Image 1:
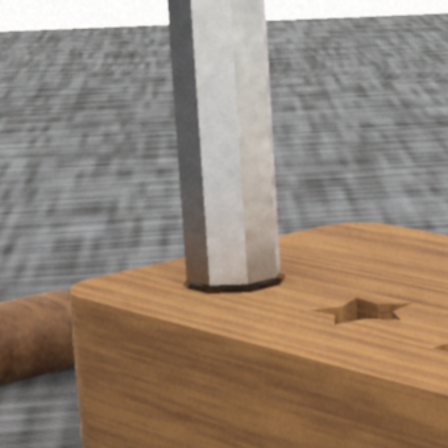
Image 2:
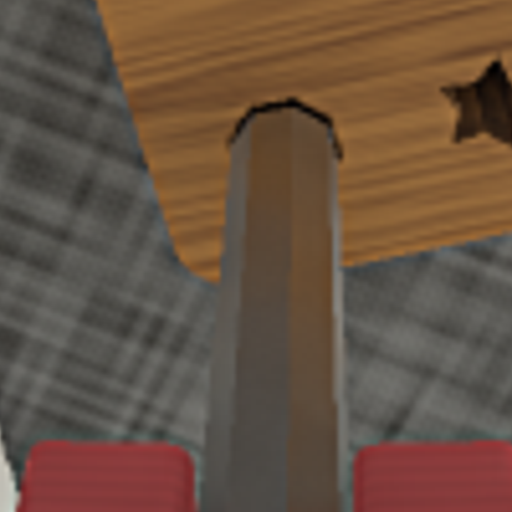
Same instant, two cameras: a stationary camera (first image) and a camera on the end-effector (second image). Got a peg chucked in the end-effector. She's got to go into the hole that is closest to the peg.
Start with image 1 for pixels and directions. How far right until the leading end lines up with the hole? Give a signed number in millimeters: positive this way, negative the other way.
0.0

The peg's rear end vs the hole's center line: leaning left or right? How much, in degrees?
0.0 deg
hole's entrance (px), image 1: (234, 281)
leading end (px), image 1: (234, 279)
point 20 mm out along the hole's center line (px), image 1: (223, 100)
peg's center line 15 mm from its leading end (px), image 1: (225, 145)
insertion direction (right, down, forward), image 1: [0.03, 0.96, 0.26]
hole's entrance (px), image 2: (285, 149)
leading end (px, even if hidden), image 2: (284, 150)
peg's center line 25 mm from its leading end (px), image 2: (281, 290)
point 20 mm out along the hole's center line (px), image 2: (282, 257)
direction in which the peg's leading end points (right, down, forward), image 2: [0.00, -0.33, 0.95]
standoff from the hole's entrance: 0.2 mm
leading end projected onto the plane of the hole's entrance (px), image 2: (284, 149)
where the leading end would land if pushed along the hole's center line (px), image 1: (234, 280)
